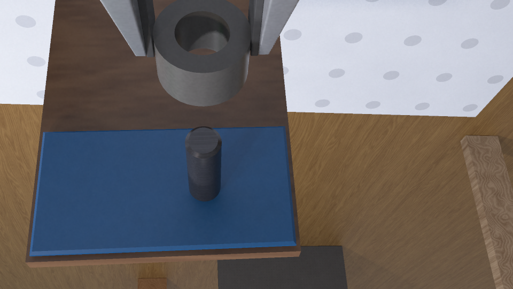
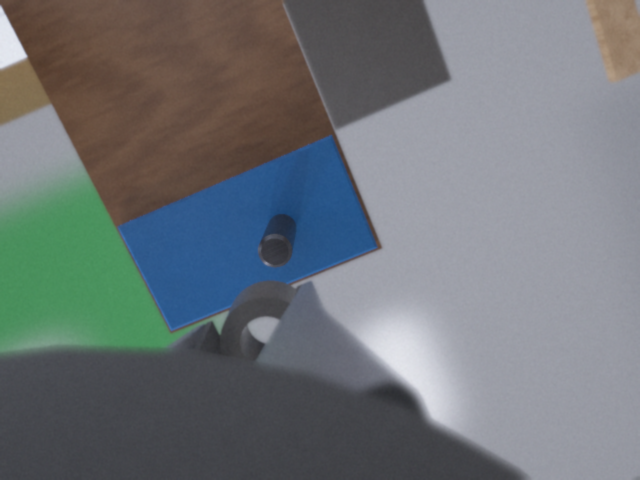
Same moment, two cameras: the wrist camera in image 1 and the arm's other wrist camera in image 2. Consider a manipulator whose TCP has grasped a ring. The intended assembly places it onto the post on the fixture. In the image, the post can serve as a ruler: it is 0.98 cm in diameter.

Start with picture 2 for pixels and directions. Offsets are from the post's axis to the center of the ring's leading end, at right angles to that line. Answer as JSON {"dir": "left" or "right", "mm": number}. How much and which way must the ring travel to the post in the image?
{"dir": "left", "mm": 3.5}

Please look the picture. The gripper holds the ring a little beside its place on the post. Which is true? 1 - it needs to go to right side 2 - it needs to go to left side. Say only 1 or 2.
2

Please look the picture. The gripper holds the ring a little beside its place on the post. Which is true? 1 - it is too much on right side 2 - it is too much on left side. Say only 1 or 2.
1

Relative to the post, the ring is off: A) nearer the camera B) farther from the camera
B

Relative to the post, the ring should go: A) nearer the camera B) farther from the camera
A
